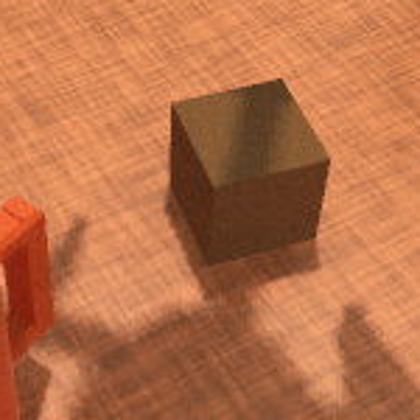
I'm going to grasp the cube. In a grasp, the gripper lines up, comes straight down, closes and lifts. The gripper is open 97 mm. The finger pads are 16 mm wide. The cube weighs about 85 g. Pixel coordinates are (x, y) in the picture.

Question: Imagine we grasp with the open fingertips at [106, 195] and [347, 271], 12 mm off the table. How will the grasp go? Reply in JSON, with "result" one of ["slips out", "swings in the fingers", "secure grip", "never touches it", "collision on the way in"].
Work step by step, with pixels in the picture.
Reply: Way in: clear.
The fingers overlap it by 33 mm from their tips.
They meet a corner or a slope.
That's too steep for friction to hold.
Answer: {"result": "slips out"}
